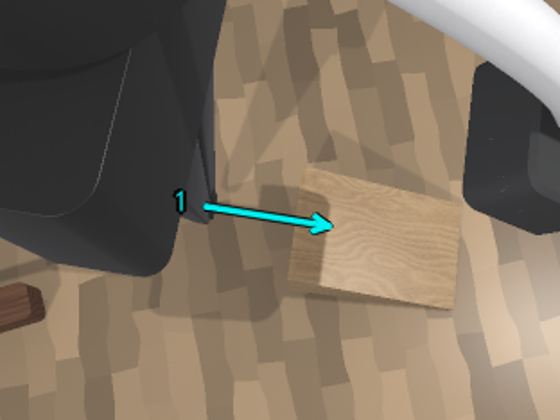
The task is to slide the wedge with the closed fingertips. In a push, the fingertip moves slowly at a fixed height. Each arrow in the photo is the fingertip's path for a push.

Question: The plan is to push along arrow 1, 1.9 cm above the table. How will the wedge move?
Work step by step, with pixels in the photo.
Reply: The push goes from [205, 206] to [328, 226].
In the photo, it goes mostly right.
The center of mass is at [355, 239]. Projected to the push's height, it's at [357, 234].
The push's line passes through the center of mass.
Pushing right, through the center of mass, slides it with almost no turn.
Answer: It slides along with almost no turn.
